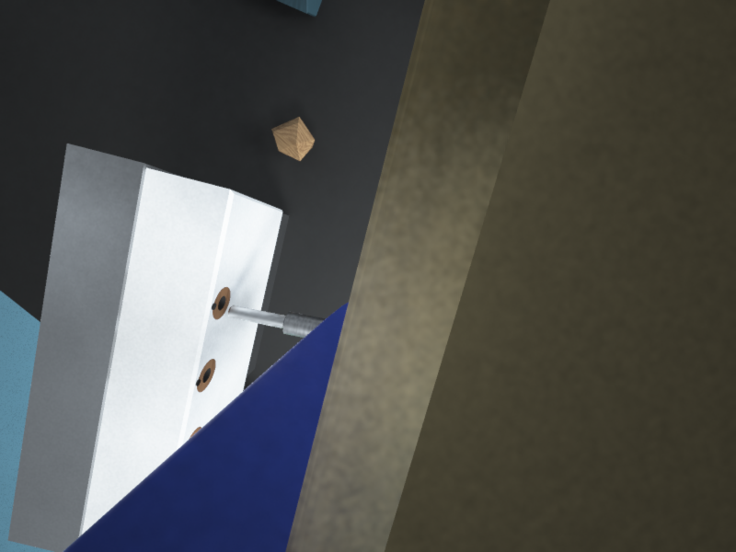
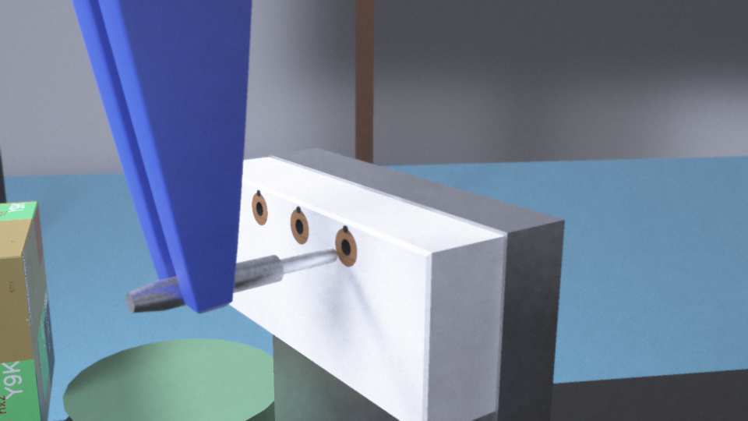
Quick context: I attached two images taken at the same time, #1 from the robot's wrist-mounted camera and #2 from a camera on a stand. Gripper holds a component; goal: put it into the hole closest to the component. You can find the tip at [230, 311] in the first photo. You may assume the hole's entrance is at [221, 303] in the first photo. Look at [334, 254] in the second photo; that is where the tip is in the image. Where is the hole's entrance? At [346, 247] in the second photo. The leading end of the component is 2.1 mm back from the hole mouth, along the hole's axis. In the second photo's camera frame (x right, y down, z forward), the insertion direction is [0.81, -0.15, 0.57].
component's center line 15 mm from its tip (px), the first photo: [277, 320]
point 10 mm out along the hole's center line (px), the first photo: [253, 311]
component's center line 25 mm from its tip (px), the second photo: [251, 274]
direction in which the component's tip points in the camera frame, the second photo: [0.78, -0.16, 0.61]
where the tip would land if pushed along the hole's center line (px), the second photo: [340, 253]
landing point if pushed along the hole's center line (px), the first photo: [223, 309]
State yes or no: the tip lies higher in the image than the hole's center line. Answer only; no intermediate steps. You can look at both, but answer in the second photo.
no
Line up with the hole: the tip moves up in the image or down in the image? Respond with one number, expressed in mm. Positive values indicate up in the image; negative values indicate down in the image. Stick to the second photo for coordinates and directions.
1
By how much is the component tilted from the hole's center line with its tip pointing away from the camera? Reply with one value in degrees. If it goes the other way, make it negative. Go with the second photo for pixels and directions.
3
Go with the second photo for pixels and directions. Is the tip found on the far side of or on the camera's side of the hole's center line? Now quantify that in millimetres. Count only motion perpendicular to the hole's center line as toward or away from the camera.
3 mm to the far side
